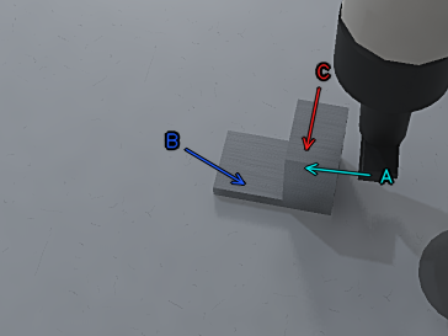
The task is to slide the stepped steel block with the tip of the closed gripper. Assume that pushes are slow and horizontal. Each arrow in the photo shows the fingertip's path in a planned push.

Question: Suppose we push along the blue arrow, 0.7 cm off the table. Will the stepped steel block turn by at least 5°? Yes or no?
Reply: Yes
